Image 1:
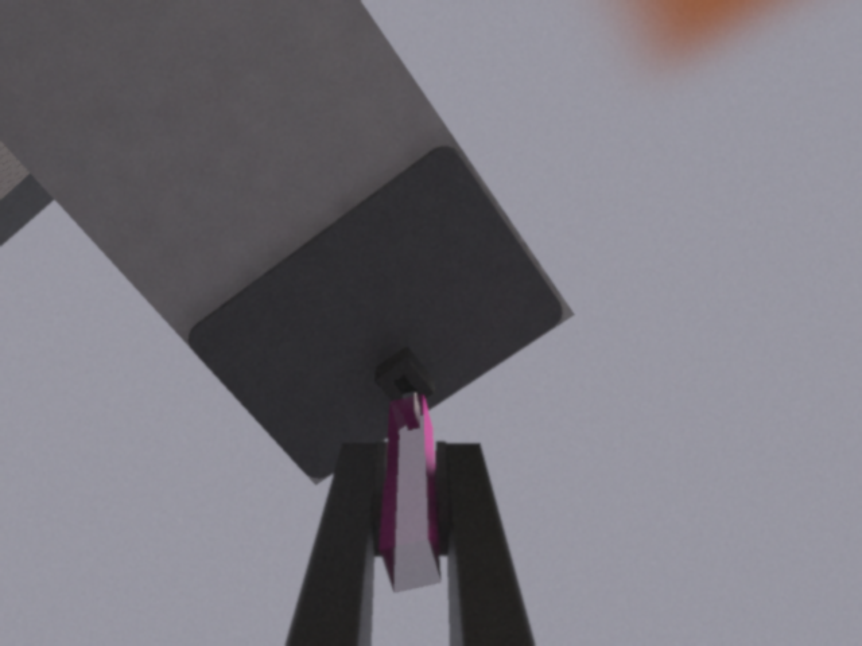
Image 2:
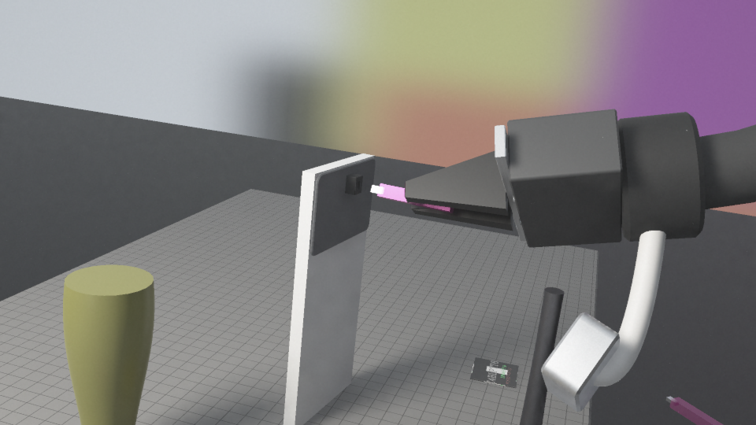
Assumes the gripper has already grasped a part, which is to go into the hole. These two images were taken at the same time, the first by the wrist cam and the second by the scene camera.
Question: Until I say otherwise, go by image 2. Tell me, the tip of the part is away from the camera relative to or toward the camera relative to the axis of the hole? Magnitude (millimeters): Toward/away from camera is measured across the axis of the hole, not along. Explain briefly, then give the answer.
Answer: Image 2: tip at [372, 188], hole at [359, 185]
Image 1: tip at [411, 401], hole at [404, 386]
Let g be the gap along the axis, d the offset away from image 2's camera, and s the offset downward in image 2
s ≈ 0.6 mm
In image 2 it looks 9.0 mm out along the axis: 0.91 g + 0.42 d = 9.0
In image 1 it looks 1.6 mm across the axis (right is positive): -0.93 d - 0.37 s = 1.6
Solving: g = 10.8 mm, d = -2.0 mm
Answer: Toward, 2.0 mm
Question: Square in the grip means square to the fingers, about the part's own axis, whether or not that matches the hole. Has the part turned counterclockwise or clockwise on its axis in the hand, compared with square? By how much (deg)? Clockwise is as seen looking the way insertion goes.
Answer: Counterclockwise, 15°
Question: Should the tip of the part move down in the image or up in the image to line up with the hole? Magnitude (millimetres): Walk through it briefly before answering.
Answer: Tip at [372, 188], hole at [359, 185]
Gap along the axis ≈ 10.8 mm
Pushed straight in, it lands at [357, 185]
Its miss has a component of 0.8 px down in the image
Scale that way ≈ 1.49 px/mm
Offset = 0.8 / 1.49 = 0.5 mm
Answer: Up, 0.5 mm
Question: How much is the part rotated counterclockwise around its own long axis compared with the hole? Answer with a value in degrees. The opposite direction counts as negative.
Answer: -21
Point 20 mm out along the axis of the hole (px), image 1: [404, 424]
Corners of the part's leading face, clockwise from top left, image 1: [403, 394], [414, 391], [419, 408], [408, 411]
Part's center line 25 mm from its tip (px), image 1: [411, 457]
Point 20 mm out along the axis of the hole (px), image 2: [385, 190]
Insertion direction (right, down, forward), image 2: [-0.90, -0.20, 0.39]
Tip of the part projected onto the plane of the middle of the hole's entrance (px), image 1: [411, 382]
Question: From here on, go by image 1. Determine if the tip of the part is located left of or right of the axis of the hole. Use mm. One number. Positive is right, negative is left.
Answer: 1.6
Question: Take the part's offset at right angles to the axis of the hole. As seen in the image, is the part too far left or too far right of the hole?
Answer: Too far right
